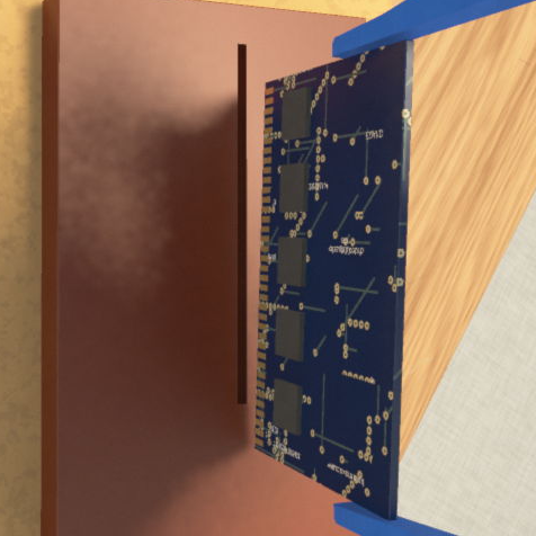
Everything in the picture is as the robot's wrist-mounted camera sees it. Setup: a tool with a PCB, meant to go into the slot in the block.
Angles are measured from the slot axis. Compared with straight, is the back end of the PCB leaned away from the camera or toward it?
Toward the camera
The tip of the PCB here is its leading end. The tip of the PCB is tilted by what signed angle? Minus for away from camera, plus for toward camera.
-3°
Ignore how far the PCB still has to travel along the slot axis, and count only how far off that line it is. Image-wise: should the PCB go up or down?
Up
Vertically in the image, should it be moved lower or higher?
Higher
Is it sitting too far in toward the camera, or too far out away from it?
Too far out away from it
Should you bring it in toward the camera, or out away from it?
In toward the camera
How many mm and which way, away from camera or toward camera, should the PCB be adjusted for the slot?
1.4 mm toward the camera.
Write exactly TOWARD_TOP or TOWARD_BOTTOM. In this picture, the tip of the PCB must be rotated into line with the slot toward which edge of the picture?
TOWARD_BOTTOM
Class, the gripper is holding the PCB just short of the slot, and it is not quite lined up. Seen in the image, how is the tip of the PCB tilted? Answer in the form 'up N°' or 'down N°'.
up 3°
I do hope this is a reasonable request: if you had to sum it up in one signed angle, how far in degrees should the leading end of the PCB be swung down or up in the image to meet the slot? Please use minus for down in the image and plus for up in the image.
-3°
